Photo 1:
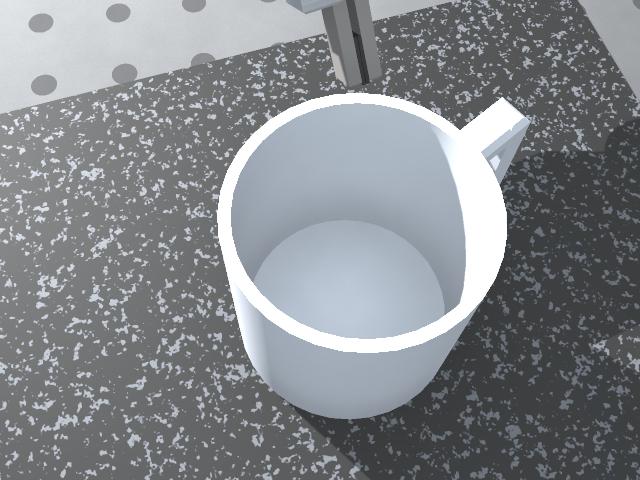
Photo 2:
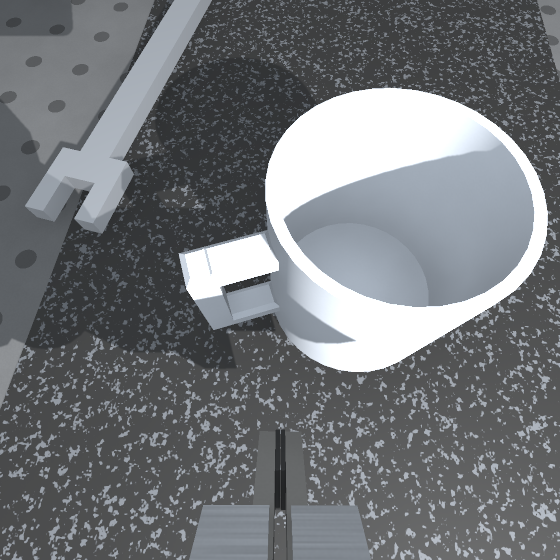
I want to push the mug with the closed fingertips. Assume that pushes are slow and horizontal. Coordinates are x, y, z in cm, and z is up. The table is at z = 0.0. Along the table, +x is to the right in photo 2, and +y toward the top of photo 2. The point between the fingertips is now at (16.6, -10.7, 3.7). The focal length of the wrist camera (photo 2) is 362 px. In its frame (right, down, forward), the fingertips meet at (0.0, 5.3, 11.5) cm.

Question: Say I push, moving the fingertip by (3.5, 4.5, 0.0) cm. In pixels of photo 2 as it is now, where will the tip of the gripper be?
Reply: (377, 312)

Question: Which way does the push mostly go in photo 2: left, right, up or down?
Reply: up

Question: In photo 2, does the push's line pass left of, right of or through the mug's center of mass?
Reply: Right of it

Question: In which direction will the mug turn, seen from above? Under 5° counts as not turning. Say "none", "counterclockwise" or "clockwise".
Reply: counterclockwise
